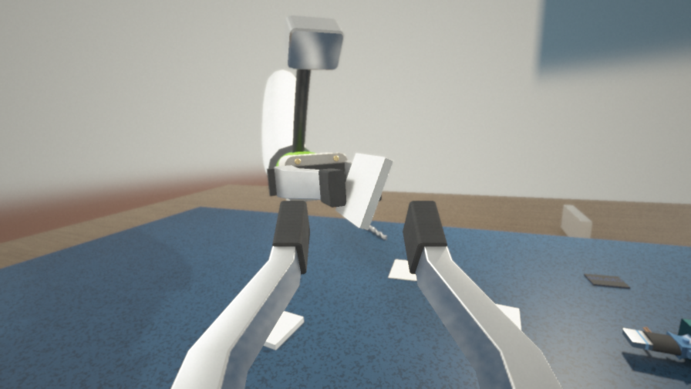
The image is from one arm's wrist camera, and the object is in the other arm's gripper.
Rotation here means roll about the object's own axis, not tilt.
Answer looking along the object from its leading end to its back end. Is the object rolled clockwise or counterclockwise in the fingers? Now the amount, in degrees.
24° clockwise
